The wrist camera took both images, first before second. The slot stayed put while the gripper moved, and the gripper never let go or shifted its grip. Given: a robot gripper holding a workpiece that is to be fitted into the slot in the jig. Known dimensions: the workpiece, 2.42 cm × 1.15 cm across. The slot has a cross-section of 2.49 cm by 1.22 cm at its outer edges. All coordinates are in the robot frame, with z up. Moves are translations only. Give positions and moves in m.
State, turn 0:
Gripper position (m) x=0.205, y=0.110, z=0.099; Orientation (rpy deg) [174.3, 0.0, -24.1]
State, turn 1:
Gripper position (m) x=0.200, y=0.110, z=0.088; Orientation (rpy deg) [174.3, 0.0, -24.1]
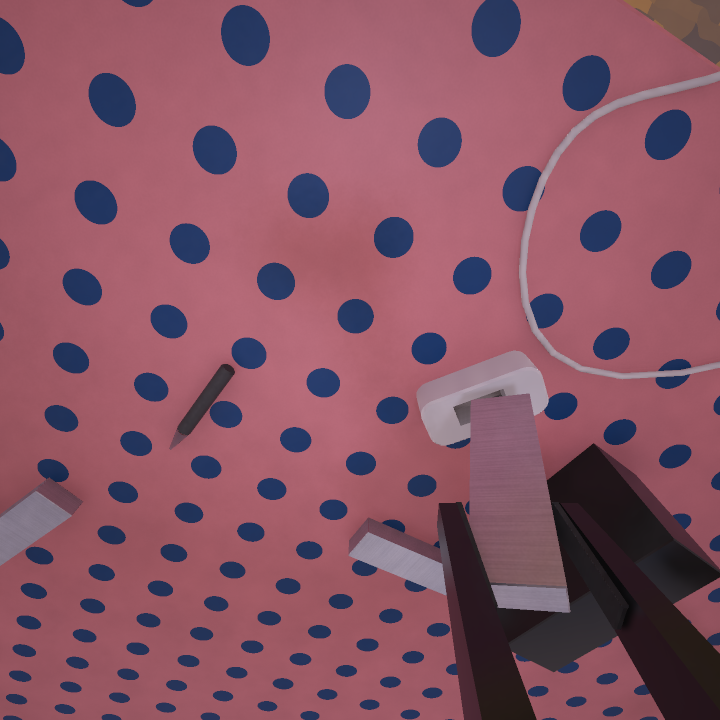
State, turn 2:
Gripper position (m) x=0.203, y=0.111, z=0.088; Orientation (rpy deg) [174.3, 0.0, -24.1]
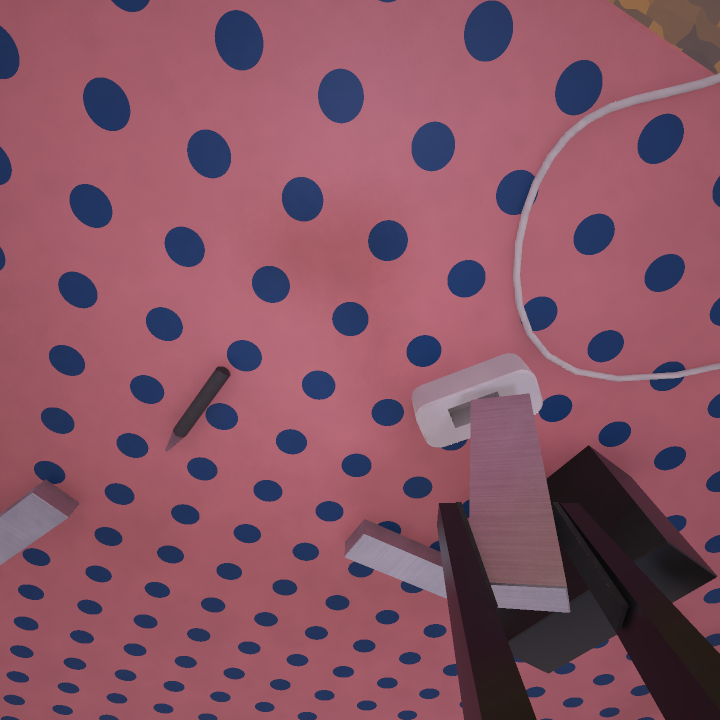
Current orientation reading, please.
[174.3, 0.0, -24.1]
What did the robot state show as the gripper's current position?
x=0.203, y=0.111, z=0.088
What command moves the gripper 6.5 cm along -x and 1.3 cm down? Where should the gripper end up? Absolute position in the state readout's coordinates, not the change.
x=0.138, y=0.111, z=0.075
